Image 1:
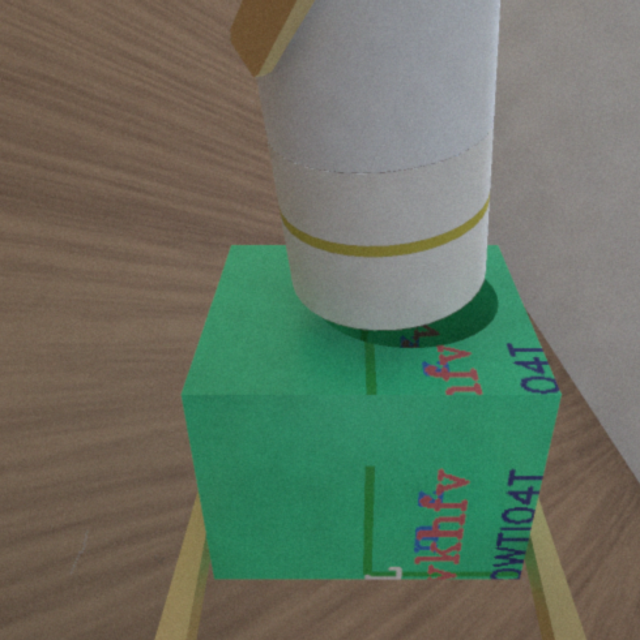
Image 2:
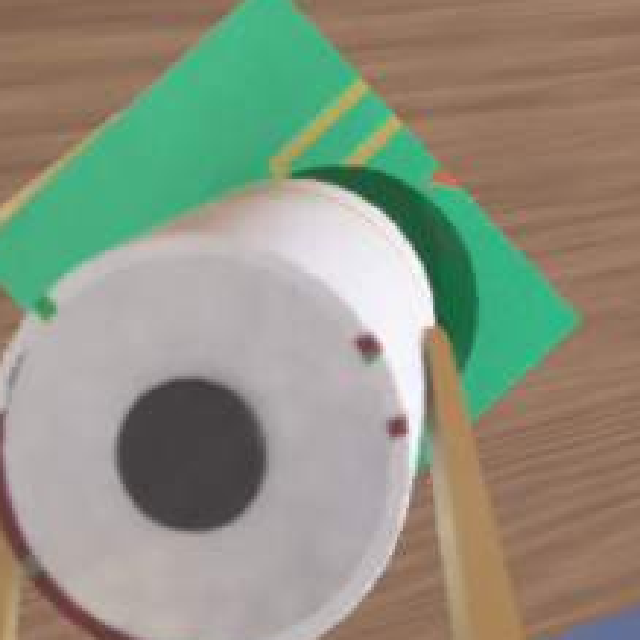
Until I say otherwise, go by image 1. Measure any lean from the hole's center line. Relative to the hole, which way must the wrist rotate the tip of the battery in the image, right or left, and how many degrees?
Left, 4 degrees

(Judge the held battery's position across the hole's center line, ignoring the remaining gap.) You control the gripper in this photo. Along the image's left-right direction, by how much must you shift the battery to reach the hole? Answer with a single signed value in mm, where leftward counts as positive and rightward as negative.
-3.3 mm

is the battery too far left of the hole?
yes

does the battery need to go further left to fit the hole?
no

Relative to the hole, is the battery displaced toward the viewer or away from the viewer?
Toward the viewer

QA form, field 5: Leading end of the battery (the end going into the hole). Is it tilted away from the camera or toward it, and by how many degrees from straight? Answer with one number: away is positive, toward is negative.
7°

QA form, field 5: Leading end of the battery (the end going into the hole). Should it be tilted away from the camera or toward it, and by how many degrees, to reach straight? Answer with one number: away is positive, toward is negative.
-7°
